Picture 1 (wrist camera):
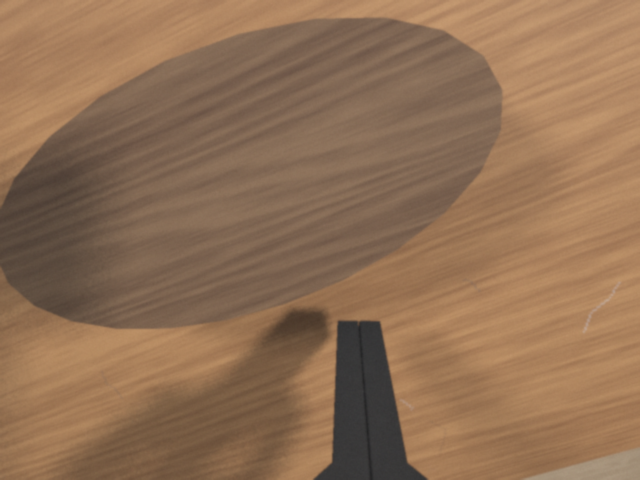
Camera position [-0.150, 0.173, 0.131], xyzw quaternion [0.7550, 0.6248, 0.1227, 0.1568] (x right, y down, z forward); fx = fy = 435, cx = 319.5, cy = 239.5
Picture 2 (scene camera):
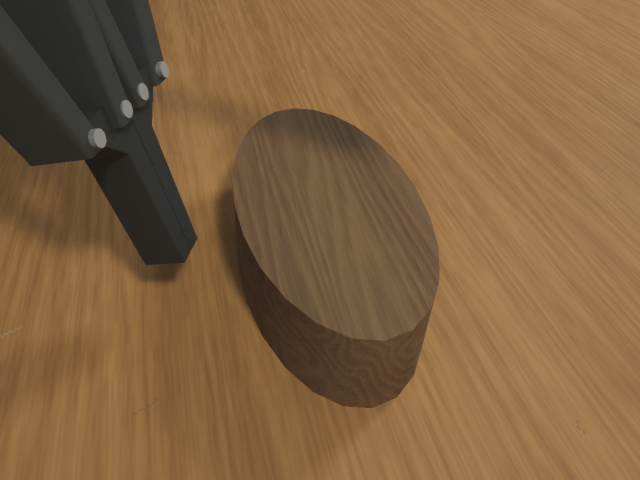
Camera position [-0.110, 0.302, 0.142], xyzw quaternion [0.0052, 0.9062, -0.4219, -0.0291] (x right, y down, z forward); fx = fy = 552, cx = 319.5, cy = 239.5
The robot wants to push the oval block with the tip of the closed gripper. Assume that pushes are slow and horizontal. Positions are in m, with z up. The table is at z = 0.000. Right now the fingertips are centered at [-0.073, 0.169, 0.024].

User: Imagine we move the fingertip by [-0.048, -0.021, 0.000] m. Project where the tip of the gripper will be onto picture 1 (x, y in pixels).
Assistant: [245, 195]

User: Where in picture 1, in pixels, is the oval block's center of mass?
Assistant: [242, 179]

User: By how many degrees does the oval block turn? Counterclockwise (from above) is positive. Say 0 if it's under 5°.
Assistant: 0

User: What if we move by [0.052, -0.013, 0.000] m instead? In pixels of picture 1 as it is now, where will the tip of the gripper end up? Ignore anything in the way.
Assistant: [342, 467]
